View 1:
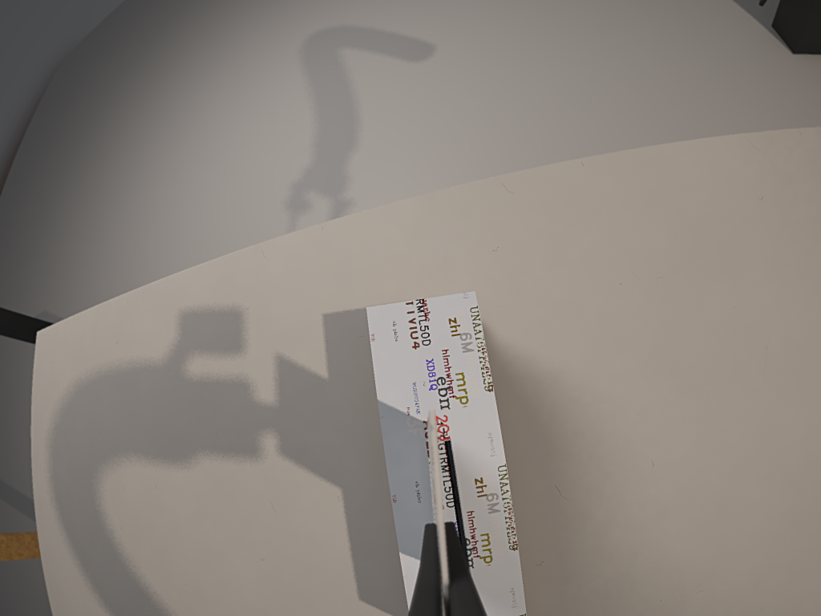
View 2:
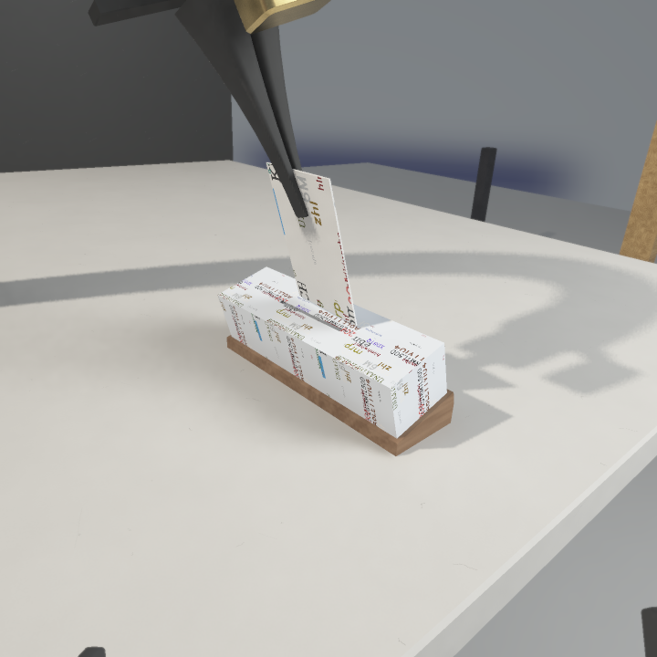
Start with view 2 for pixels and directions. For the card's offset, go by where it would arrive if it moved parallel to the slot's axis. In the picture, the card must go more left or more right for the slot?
More left
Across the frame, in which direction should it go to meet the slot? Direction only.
left
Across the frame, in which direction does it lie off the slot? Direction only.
right
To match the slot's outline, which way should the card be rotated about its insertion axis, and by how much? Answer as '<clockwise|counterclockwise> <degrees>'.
counterclockwise 4
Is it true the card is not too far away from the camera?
Yes
